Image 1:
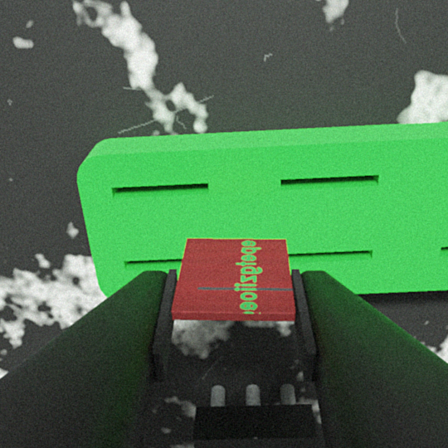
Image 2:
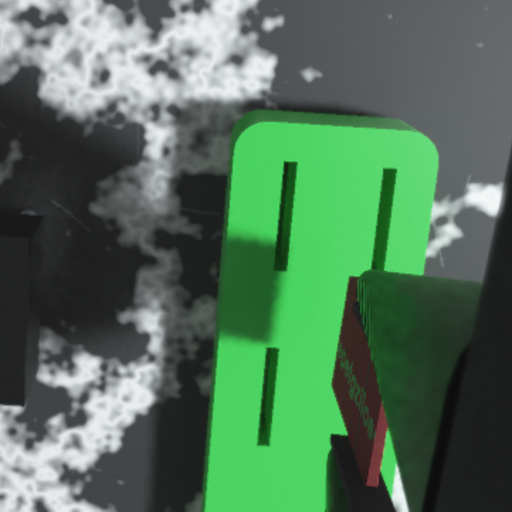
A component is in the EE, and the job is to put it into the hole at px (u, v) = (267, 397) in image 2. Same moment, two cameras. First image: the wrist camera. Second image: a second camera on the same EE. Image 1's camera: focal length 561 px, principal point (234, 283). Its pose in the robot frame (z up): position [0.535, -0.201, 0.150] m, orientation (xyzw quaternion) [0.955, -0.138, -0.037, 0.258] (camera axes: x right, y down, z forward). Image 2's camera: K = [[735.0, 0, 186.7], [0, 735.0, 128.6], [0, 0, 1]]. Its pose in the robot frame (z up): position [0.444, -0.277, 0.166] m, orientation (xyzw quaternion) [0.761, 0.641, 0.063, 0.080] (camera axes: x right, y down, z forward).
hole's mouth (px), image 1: (326, 256)
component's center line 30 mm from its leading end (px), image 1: (233, 311)
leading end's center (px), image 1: (236, 242)

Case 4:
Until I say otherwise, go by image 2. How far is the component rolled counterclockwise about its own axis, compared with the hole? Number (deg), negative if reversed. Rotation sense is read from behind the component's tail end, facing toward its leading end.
-2.9

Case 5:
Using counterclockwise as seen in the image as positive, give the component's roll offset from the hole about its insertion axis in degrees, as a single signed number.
-2.9
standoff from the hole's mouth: 13 mm
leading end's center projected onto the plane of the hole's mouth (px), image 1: (236, 219)

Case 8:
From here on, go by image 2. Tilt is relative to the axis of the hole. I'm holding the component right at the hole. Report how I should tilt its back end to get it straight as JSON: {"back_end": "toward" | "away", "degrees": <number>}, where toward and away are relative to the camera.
{"back_end": "away", "degrees": 1.5}

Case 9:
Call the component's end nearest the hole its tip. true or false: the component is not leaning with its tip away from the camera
false

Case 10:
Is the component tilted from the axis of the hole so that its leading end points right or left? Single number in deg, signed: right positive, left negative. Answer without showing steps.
+0.2

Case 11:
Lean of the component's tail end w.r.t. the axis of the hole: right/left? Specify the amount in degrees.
left, 0.2°
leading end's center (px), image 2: (344, 331)
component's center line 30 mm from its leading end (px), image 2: (380, 413)
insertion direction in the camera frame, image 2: [0.01, -0.20, 0.98]
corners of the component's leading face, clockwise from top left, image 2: (348, 275), (359, 276), (340, 385), (330, 384)

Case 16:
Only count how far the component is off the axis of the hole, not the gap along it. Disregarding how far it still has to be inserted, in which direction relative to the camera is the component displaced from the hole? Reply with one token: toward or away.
toward

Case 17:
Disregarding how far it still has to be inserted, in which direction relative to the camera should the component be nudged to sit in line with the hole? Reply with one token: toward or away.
away
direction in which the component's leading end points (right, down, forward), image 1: [0.02, -0.52, 0.86]
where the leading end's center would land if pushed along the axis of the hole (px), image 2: (332, 302)
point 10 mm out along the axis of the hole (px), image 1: (332, 274)

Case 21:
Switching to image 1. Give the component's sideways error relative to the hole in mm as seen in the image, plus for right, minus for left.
-22 mm

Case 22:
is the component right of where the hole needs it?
no
